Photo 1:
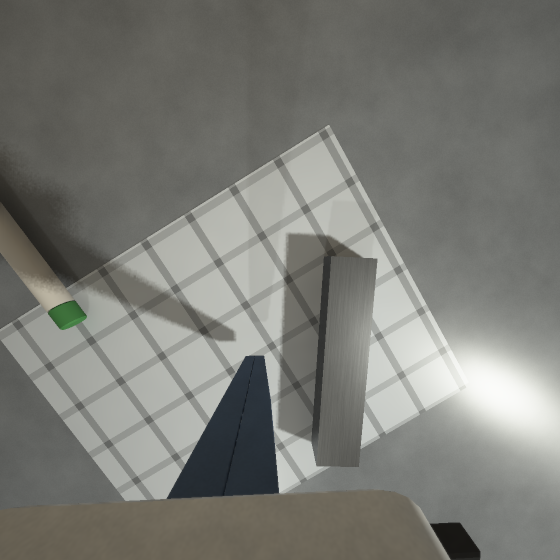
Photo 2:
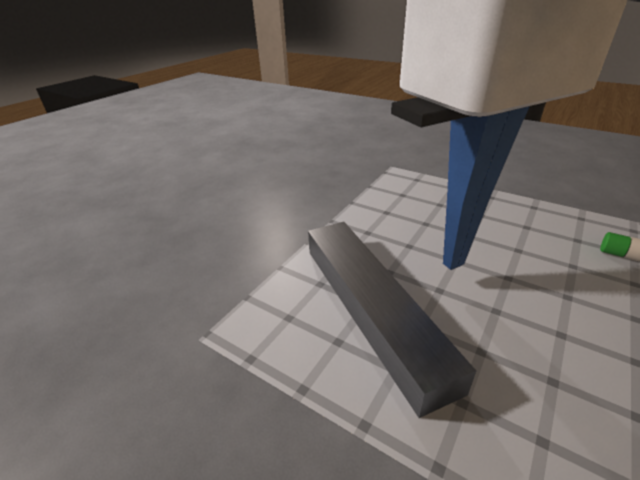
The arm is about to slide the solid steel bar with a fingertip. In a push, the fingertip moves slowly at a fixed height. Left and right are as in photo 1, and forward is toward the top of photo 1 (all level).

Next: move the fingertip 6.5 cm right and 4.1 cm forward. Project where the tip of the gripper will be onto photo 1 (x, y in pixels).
(349, 300)

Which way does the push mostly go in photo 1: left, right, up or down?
right

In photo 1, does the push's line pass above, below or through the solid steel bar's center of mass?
Above it

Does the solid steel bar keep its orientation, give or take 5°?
No

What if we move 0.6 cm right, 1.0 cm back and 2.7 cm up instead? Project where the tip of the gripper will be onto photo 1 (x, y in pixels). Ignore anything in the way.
(262, 396)

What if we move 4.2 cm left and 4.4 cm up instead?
(163, 400)

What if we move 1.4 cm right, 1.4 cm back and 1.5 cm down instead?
(275, 368)

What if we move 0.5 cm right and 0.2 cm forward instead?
(261, 357)
